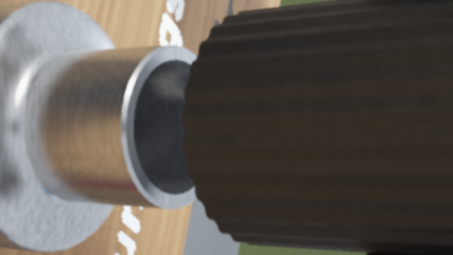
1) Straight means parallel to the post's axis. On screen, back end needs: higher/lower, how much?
Lower, 2°
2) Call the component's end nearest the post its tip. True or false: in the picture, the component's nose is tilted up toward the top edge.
False
